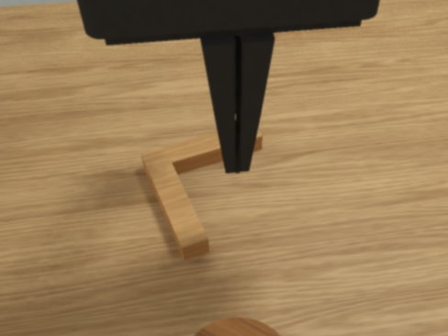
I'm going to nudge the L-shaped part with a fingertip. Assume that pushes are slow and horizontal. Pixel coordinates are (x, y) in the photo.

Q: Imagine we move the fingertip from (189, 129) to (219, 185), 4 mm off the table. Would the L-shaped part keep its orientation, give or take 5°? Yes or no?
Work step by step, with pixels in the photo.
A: In the photo, it goes mostly down.
The center of mass is at (192, 176).
The push's line passes right of the center of mass.
Pushing down, right of the center of mass, turns it clockwise.
Answer: No
